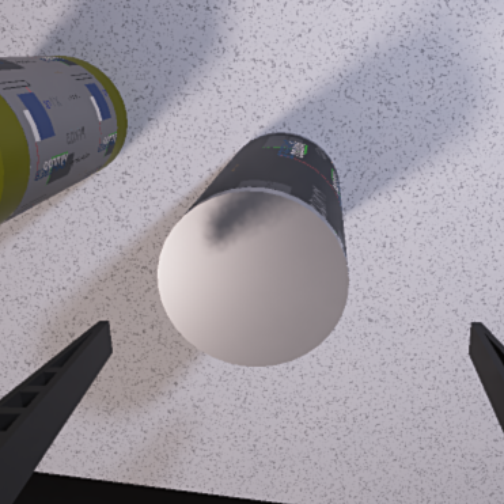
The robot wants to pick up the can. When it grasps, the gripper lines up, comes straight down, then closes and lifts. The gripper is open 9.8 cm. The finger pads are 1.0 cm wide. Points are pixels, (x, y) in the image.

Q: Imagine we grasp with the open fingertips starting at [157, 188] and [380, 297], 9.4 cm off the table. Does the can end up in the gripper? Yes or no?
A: Yes
